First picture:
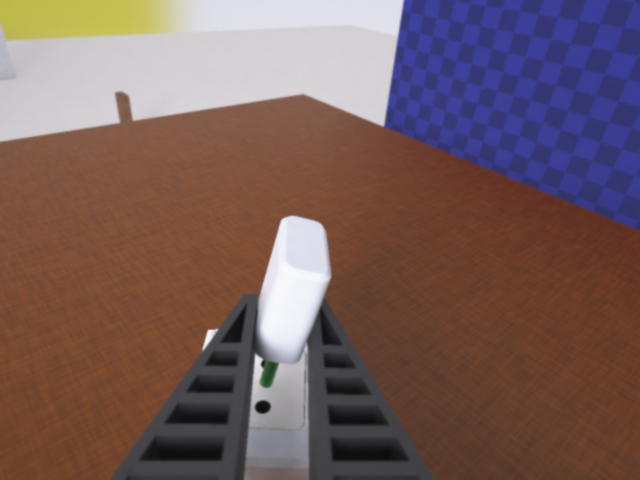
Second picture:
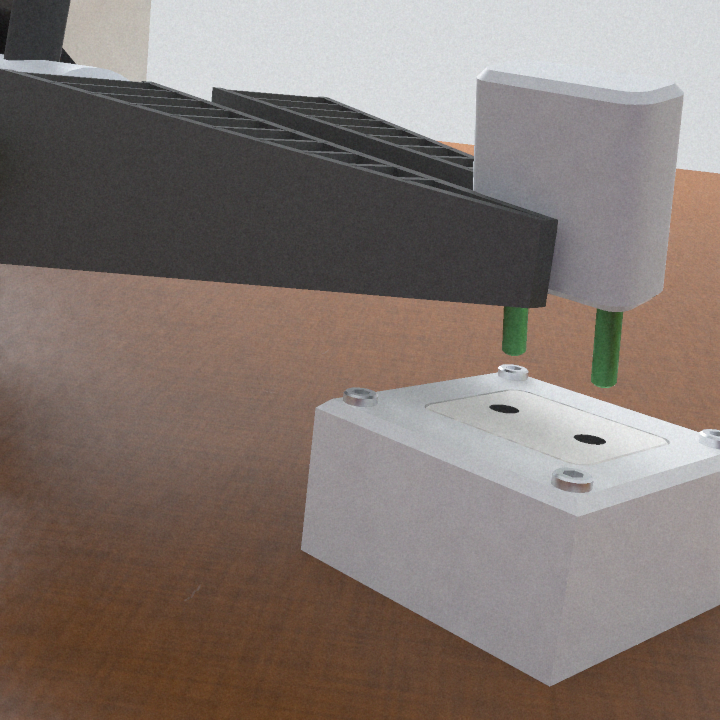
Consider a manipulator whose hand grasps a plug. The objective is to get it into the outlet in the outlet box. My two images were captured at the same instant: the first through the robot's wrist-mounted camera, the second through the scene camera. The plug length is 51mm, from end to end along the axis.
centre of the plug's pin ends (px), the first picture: (266, 362)
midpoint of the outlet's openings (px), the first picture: (265, 384)
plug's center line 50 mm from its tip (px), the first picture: (305, 244)
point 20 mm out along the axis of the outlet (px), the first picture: (265, 345)
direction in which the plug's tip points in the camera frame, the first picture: [-0.28, 0.83, 0.48]
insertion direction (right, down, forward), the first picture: [-0.07, 0.84, 0.54]
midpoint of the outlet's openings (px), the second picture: (545, 423)
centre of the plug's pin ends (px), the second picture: (557, 367)
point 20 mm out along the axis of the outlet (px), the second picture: (562, 314)
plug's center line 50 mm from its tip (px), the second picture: (577, 78)
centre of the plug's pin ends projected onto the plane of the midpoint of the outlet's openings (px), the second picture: (548, 425)
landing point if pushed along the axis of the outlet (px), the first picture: (266, 382)
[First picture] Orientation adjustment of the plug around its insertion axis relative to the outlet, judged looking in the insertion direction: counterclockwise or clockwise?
clockwise
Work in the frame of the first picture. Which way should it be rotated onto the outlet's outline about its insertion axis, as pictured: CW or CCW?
CW
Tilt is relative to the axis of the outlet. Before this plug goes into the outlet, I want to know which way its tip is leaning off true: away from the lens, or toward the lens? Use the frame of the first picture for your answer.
Toward the lens
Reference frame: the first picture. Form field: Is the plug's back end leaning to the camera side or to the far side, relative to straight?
The back end leans 2° to the far side.
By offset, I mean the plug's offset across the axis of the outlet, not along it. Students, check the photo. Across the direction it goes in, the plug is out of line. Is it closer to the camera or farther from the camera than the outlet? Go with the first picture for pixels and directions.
Farther
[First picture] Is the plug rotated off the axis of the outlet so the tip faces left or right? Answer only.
left
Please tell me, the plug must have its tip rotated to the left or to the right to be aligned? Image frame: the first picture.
To the right.
